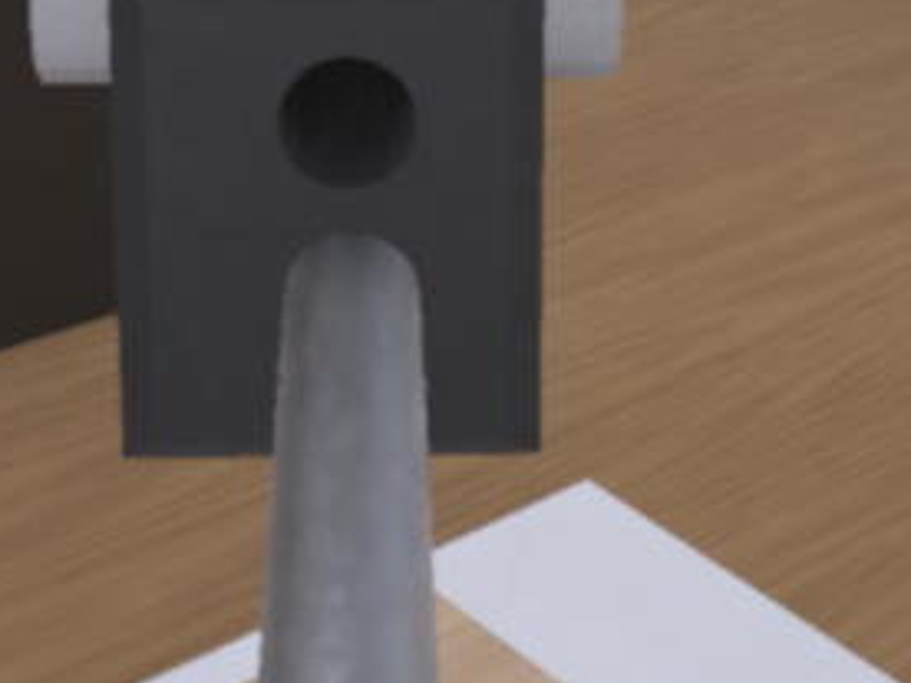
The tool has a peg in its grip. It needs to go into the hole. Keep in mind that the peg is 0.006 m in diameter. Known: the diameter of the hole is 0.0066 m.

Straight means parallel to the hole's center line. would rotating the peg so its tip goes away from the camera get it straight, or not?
yes

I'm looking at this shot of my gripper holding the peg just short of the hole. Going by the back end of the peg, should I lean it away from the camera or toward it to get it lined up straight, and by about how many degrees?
Toward the camera, 2°

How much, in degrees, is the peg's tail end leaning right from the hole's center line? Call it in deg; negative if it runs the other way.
-1

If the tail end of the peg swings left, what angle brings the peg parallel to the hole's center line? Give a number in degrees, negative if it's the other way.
-1

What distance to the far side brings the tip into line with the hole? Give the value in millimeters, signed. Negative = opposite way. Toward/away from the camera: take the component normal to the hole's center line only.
-5.7

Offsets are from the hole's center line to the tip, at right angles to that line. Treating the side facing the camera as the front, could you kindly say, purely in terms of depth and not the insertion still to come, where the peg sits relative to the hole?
Behind it
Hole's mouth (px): x=346, y=123
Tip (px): x=351, y=294
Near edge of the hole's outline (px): x=344, y=56
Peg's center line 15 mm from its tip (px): x=349, y=495
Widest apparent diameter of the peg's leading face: 134 px
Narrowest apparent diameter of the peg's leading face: 121 px
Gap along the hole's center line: 5.8 mm
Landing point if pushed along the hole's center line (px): x=349, y=237
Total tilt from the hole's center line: 3 degrees
